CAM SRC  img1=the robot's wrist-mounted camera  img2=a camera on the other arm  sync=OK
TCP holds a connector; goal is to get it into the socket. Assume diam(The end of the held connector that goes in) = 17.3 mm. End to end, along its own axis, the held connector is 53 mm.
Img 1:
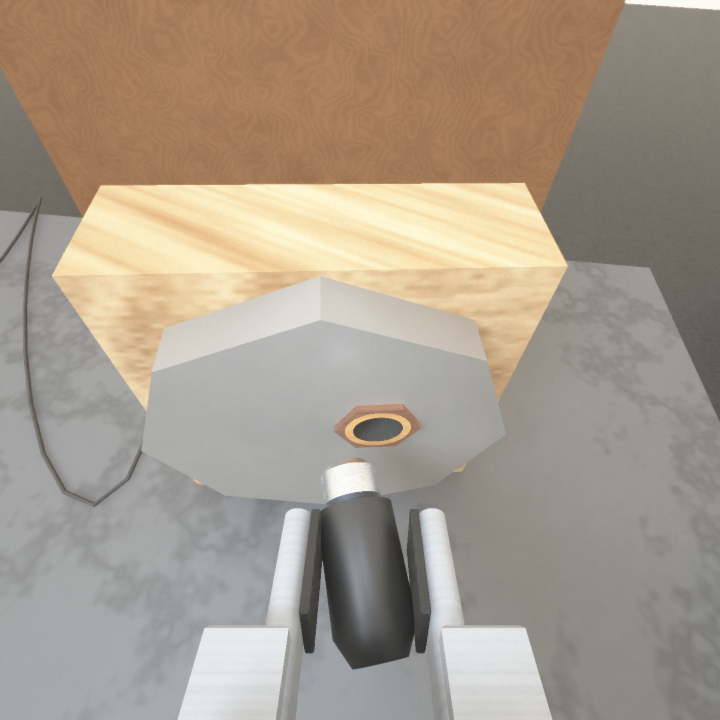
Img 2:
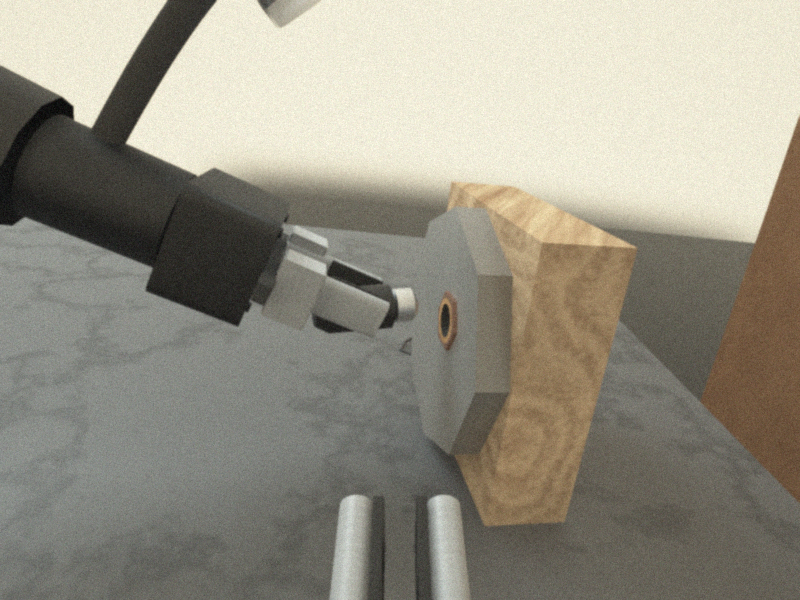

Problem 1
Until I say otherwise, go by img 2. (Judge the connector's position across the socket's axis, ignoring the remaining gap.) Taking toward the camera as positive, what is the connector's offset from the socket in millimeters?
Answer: -9.0 mm
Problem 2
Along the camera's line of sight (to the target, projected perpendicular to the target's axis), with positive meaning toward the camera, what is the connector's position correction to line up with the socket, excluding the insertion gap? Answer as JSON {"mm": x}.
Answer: {"mm": 9.0}
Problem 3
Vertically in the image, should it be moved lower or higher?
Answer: Lower
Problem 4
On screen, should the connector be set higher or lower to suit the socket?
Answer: lower
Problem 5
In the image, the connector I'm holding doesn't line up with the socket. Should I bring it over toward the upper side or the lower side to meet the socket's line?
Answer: lower
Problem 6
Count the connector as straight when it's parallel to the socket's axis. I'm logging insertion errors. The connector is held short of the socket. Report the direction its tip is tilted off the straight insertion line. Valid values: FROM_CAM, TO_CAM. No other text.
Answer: FROM_CAM
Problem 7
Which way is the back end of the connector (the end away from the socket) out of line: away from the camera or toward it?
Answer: Toward it
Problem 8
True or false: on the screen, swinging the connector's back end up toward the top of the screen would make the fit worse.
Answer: False
